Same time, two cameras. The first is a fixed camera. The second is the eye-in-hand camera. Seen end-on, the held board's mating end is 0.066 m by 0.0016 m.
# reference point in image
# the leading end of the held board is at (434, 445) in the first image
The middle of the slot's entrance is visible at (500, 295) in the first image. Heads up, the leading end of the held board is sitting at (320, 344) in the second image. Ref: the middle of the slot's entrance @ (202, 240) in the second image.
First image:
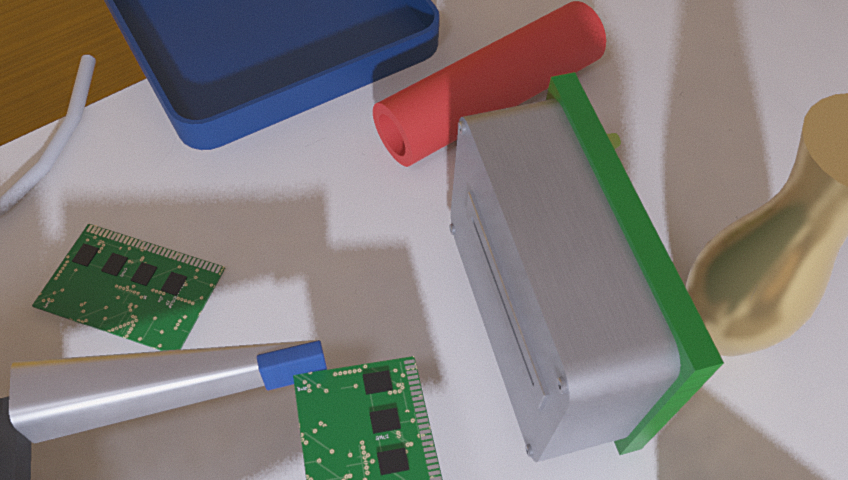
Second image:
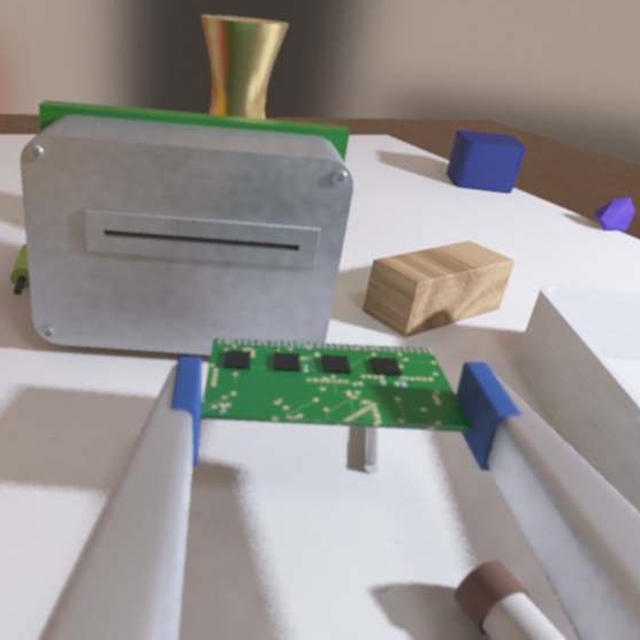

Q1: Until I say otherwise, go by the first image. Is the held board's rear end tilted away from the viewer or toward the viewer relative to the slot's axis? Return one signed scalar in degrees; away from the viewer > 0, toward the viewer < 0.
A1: -3
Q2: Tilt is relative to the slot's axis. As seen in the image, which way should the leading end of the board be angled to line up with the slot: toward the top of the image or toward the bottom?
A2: top
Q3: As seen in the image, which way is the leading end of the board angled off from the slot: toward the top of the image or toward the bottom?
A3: bottom
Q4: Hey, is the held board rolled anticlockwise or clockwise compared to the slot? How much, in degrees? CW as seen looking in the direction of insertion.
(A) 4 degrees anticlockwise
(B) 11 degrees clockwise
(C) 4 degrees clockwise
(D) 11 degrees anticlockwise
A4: A
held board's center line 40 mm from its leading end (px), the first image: (313, 468)
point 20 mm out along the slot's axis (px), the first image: (444, 309)
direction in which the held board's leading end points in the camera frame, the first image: [0.97, -0.12, 0.19]
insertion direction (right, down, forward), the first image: [0.96, -0.22, 0.15]
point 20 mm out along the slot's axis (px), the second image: (199, 264)
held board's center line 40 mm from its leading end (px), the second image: (334, 417)
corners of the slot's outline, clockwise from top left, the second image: (105, 229), (297, 244), (297, 251), (105, 236)
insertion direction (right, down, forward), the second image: [0.00, -0.47, 0.88]
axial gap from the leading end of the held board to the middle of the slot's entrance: 34.0 mm
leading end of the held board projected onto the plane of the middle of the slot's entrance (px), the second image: (308, 294)
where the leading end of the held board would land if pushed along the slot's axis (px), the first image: (531, 419)
